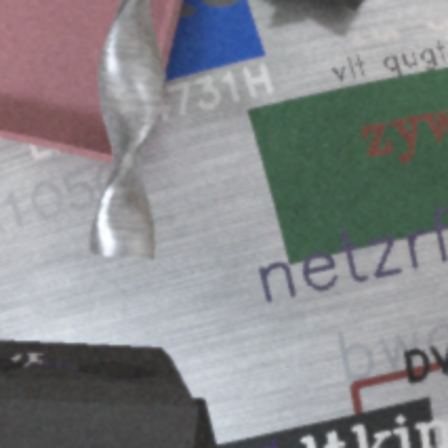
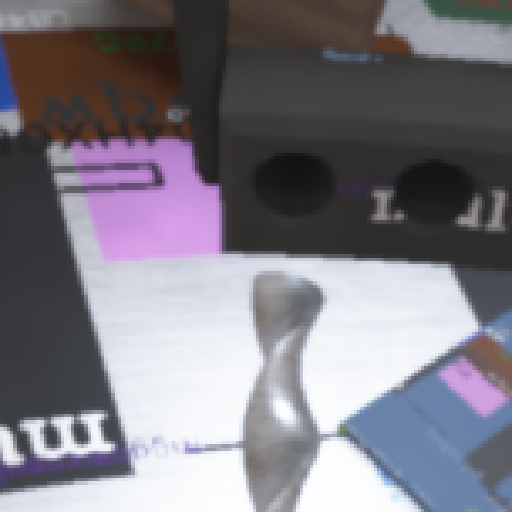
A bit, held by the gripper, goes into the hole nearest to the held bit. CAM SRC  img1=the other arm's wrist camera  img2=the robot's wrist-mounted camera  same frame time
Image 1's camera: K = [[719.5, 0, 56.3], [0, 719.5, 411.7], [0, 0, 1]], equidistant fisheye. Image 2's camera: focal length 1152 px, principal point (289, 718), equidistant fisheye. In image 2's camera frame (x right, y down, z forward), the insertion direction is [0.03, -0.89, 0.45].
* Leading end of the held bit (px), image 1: (121, 255)
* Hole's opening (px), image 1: (116, 364)
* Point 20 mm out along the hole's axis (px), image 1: (125, 225)
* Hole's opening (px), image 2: (294, 190)
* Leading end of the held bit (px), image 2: (289, 285)
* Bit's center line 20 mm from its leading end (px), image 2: (283, 400)
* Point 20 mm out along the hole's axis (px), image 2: (289, 287)
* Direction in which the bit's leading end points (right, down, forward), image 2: [0.03, -0.89, 0.45]
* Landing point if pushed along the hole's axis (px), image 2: (293, 212)
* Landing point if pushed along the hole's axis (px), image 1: (115, 357)
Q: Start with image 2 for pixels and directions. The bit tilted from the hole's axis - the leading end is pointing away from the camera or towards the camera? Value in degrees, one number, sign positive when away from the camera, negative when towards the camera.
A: 0.0
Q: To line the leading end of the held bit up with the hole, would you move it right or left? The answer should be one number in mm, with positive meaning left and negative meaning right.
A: -0.1
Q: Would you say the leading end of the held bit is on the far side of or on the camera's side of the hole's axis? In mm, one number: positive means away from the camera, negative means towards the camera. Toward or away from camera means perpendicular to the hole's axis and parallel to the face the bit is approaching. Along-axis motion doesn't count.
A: 3.9
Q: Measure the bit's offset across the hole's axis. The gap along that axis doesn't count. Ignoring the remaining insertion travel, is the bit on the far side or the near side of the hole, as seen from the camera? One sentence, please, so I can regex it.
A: It is on the far side.
